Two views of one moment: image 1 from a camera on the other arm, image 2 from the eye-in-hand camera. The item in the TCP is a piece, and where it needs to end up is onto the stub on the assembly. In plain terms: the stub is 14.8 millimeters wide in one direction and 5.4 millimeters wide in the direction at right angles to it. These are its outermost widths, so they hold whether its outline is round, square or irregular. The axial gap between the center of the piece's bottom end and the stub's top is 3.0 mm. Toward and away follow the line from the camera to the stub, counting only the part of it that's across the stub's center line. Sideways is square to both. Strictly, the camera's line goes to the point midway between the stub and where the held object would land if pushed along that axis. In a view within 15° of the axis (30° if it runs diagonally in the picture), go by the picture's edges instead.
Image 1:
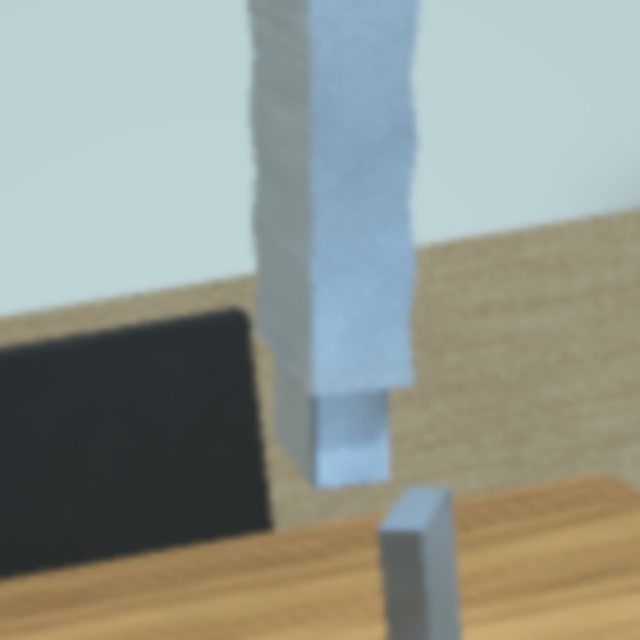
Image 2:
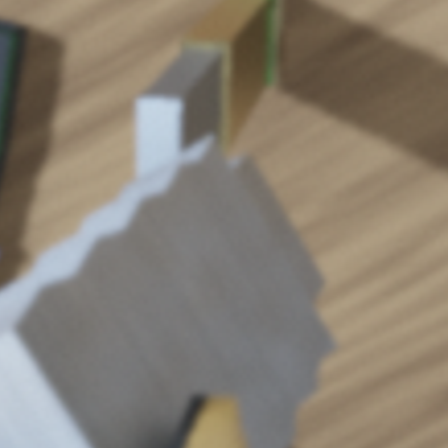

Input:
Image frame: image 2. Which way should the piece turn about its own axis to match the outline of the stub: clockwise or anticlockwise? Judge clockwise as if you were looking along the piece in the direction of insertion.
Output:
clockwise
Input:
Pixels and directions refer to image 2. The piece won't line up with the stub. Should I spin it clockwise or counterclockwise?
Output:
Spin it 34° clockwise.
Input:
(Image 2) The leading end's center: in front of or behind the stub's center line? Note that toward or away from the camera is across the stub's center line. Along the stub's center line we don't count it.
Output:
behind
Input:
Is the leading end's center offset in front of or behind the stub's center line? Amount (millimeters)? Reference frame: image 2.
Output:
behind, 1.3 mm
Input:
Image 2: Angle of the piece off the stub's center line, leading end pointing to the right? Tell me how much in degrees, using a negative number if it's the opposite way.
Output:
5
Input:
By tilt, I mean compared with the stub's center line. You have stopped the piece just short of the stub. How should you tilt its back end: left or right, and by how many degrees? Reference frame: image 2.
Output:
Right, 5°
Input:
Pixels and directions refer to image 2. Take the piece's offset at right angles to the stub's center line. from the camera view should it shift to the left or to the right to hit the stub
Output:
to the left
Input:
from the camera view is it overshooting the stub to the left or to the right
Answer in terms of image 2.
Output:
to the right
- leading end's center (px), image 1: (330, 459)
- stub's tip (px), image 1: (414, 507)
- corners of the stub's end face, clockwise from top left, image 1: (408, 485), (450, 486), (421, 531), (377, 529)
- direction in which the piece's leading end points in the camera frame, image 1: [0.03, 0.93, 0.38]
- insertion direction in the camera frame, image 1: [0.11, 0.93, 0.34]
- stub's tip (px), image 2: (158, 158)
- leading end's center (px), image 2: (256, 235)
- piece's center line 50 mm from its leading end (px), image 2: (147, 377)
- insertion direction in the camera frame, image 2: [0.08, -0.39, 0.92]
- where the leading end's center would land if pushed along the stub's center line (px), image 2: (259, 229)
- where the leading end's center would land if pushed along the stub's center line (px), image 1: (332, 481)
